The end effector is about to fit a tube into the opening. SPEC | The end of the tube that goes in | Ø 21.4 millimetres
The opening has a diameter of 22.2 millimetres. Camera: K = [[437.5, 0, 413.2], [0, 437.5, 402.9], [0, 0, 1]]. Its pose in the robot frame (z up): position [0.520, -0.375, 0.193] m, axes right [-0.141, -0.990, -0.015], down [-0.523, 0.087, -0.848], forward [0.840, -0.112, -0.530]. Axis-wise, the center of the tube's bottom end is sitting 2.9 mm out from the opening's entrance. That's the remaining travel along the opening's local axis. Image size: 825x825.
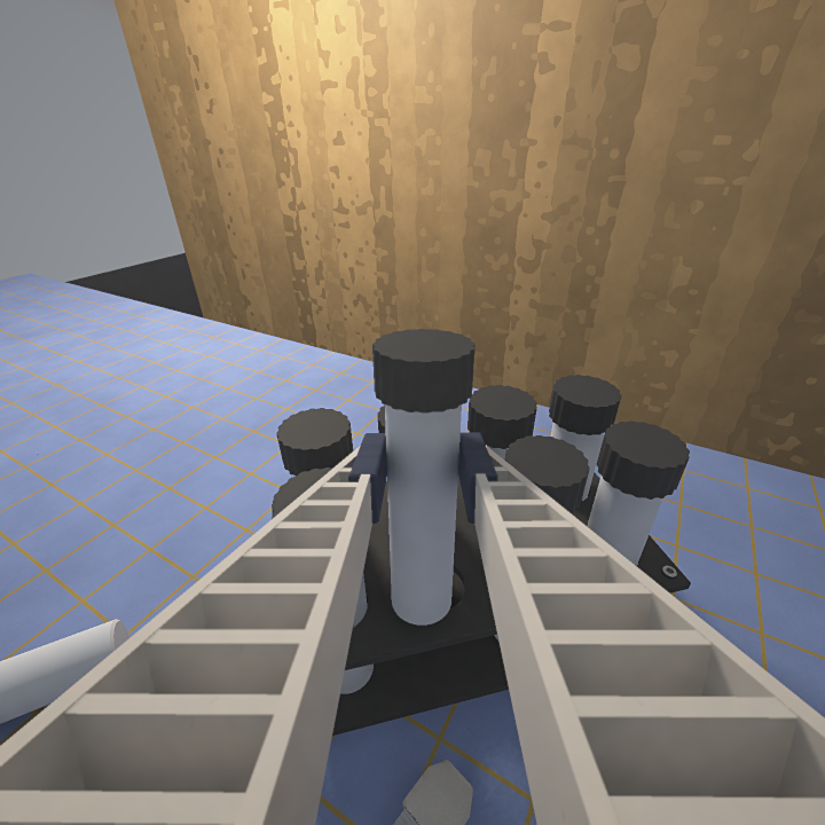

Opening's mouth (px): [435, 584]
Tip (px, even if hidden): [421, 600]
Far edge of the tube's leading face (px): [422, 578]
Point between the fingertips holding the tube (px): [422, 452]
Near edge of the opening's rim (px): [436, 611]
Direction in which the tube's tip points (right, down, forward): [0.00, 0.90, 0.44]
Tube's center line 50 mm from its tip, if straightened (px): [420, 497]
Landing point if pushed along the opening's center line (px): [421, 605]

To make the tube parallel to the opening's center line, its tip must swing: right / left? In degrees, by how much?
Right, 1 degree

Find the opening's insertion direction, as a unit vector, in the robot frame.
[0.00, 0.00, -1.00]

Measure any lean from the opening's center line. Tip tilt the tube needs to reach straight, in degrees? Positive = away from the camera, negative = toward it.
+6°

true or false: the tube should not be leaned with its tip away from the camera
false

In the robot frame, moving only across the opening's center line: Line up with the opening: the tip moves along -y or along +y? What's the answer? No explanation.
-y

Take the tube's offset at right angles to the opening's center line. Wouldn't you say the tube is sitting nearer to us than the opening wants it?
Yes

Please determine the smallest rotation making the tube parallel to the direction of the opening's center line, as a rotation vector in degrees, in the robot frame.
[-2, -6, 0]
